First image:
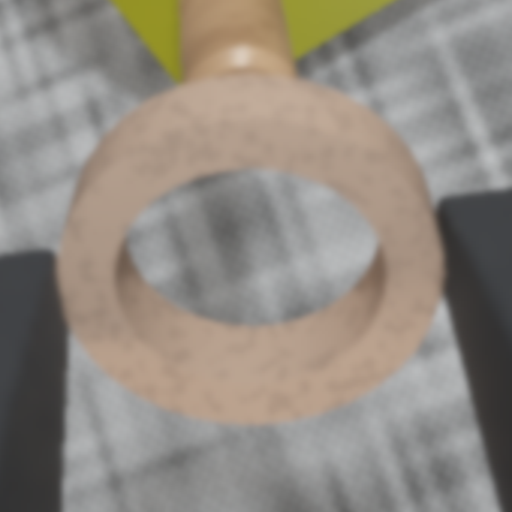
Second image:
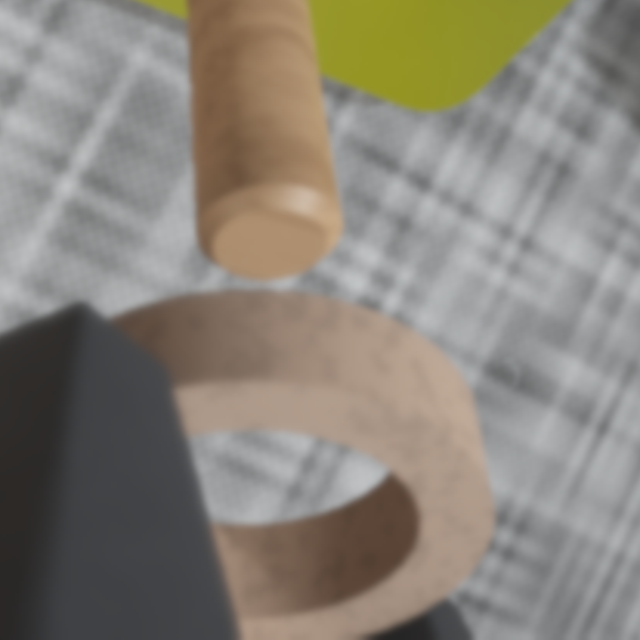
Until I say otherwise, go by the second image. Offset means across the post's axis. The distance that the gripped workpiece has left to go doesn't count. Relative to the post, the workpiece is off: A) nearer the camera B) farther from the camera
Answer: B

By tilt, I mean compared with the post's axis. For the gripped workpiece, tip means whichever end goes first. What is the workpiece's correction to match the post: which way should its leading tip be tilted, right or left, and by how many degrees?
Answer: Left, 3 degrees

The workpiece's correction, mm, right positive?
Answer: 2.7 mm

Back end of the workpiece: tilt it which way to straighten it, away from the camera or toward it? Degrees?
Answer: Away from the camera, 5°

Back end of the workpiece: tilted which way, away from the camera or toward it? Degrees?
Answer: Toward the camera, 5°

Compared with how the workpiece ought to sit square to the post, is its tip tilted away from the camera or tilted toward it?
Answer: Away from the camera
